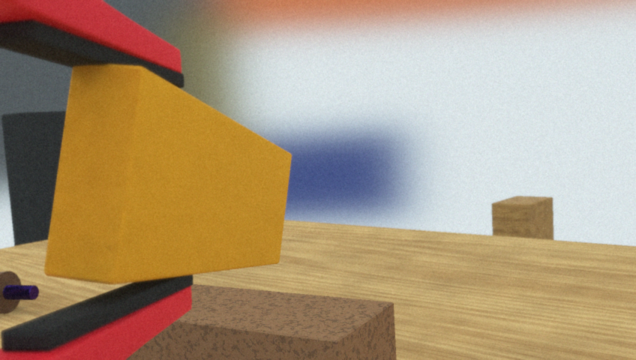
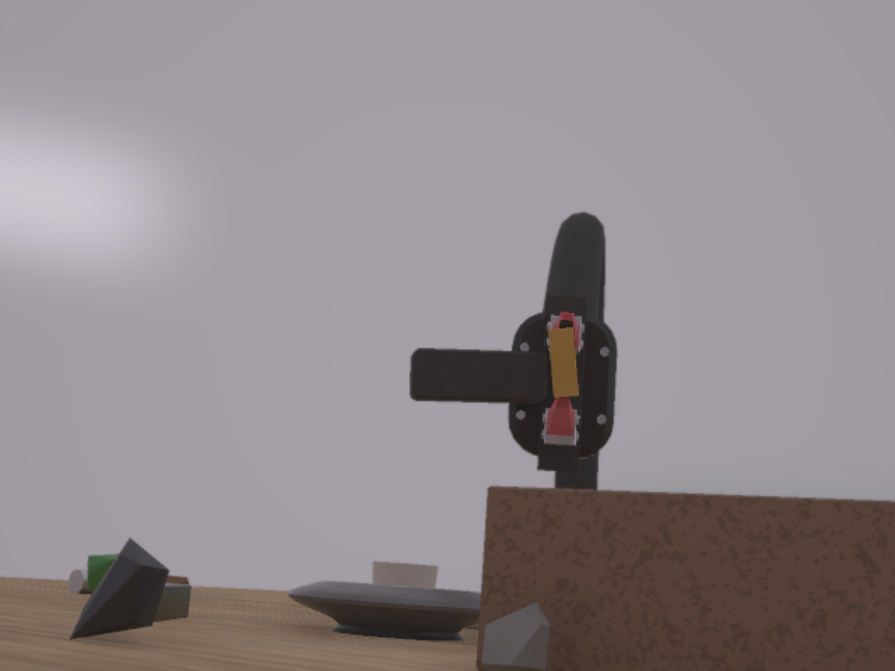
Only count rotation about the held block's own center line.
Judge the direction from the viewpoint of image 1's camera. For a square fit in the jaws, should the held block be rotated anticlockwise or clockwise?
Anticlockwise
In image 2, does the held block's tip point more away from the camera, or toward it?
Toward
